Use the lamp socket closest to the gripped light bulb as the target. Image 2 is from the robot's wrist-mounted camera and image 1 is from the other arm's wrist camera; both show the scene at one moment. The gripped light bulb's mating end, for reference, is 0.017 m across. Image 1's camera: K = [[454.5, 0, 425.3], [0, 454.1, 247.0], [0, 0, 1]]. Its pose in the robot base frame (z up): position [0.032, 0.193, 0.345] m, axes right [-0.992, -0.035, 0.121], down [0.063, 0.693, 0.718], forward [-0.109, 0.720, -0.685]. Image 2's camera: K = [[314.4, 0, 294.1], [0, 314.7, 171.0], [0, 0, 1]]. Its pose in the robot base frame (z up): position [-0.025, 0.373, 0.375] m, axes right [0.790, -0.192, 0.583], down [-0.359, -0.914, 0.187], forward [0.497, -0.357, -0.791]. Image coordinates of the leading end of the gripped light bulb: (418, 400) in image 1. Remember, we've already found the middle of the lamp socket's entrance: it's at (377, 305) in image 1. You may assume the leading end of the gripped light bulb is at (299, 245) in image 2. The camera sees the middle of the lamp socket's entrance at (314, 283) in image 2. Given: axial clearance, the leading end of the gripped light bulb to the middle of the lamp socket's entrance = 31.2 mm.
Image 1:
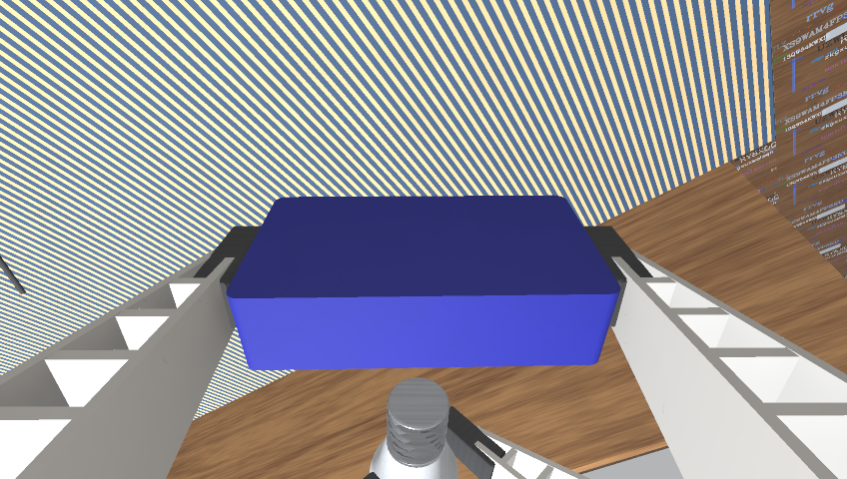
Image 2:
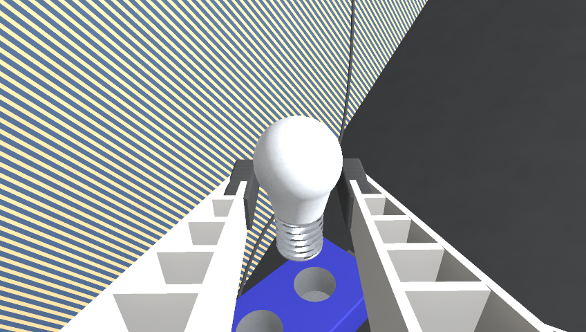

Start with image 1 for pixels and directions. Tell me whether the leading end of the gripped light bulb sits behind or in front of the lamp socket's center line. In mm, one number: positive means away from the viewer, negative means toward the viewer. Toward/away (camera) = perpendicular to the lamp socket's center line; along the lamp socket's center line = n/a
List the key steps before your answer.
Image 1: leading end at (418, 400), lamp socket at (377, 305)
Image 2: leading end at (299, 245), lamp socket at (314, 283)
Let g be the gap along the axis, d the offset away from image 1's camera, and s the offset to the right in image 1
s ≈ 9.3 mm
In image 1 it looks 25.9 mm out along the axis: 0.76 g - 0.65 d + 0.04 s = 25.9
In image 2 it looks 13.0 mm out along the axis: 0.63 g + 0.58 d - 0.52 s = 13.0
Solving: g = 31.0 mm, d = -3.0 mm
Answer: -3.0

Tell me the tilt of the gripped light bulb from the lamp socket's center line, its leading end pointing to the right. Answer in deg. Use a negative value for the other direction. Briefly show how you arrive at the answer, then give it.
Leading end at (418, 400)
30 mm back along its center line: (414, 465)
If it were straight, that would be at (418, 465)
The difference has a component of 4.2 px to the left
At about 3.33 px/mm, that's 4.2 / 3.33 = 1.3 mm
Its tail end leans asin(1.3 / 30) = 2° that way, so its leading end points to the right
Answer: 2
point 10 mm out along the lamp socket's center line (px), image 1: (379, 336)
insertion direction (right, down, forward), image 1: [0.01, -0.84, -0.55]
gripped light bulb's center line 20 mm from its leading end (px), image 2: (298, 200)
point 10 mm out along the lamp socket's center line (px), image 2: (314, 267)
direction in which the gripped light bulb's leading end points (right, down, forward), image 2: [0.03, 0.87, 0.50]
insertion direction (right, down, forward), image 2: [0.06, 0.85, 0.52]
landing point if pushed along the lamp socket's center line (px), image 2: (303, 300)
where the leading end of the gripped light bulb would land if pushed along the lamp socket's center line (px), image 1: (418, 311)

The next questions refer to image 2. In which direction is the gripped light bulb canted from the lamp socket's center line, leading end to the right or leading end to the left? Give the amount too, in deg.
left, 2°

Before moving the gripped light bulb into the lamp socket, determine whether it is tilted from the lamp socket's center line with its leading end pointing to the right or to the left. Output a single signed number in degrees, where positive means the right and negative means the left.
-2
